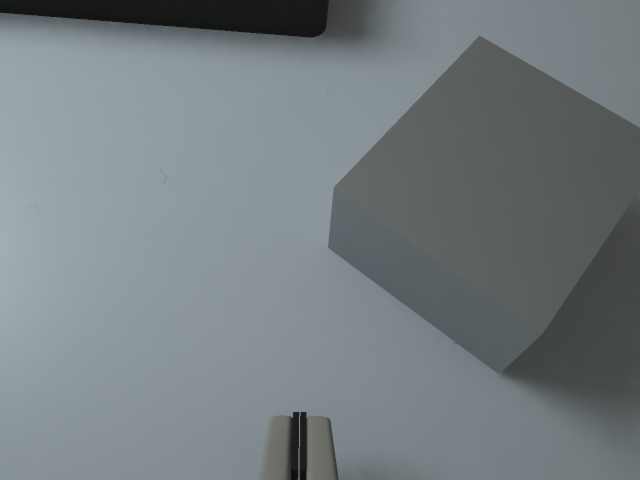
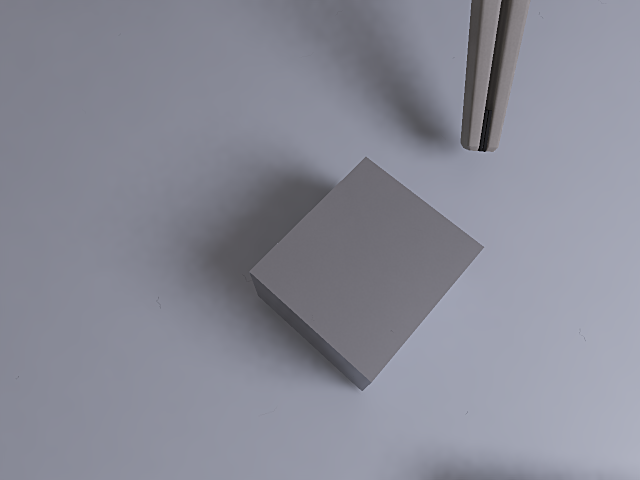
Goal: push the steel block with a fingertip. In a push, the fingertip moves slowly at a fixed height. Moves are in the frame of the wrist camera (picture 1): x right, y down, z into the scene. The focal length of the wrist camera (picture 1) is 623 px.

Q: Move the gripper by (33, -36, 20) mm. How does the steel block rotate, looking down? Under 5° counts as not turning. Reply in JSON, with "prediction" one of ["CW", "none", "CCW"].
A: {"prediction": "none"}
